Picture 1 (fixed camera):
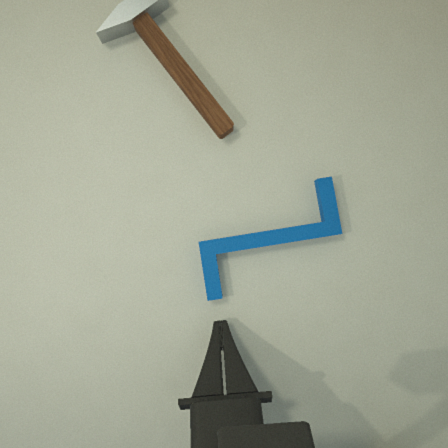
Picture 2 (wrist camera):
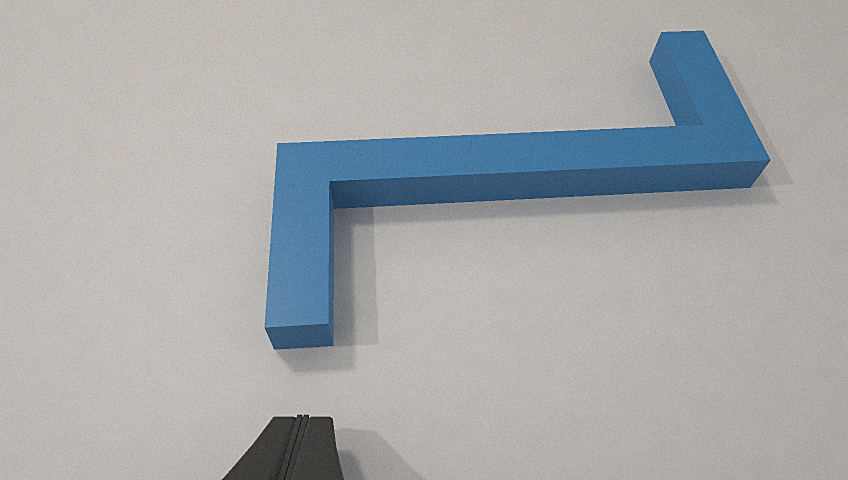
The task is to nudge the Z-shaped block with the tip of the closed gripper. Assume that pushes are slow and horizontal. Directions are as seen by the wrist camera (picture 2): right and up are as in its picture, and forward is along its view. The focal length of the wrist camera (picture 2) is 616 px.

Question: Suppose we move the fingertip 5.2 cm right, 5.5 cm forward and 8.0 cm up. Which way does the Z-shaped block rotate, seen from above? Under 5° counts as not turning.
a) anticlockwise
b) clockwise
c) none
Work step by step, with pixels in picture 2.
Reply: The push goes from (304, 429) to (492, 139).
In picture 2, it goes mostly up.
The center of mass is at (521, 166).
The push's line passes left of the center of mass.
Pushing up, left of the center of mass, turns it clockwise.
Answer: b

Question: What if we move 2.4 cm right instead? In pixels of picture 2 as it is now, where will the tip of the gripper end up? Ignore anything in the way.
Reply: (402, 429)

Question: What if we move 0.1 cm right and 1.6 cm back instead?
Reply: (294, 452)

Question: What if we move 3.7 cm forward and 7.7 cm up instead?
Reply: (327, 140)
